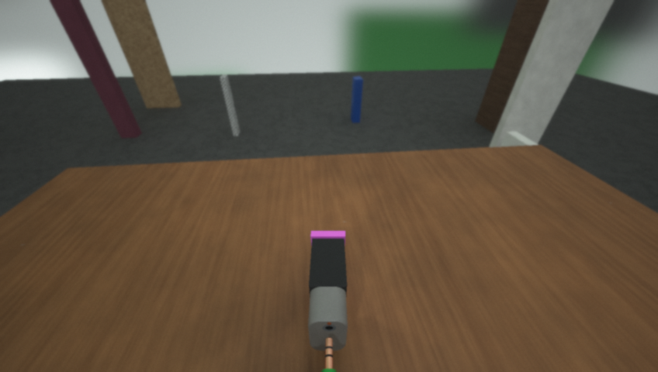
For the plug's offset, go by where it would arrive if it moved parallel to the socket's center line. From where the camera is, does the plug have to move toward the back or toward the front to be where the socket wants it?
front
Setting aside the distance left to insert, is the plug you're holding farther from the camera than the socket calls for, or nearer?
Farther
